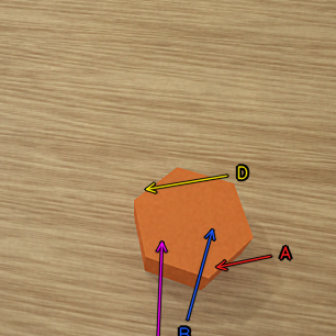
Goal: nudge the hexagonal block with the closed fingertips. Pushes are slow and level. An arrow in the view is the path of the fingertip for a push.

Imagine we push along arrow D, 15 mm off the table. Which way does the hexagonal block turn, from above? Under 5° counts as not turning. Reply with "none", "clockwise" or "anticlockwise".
anticlockwise

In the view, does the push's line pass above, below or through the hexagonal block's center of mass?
Above it

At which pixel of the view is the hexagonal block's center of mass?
(189, 227)

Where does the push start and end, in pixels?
From (227, 175) to (146, 189)
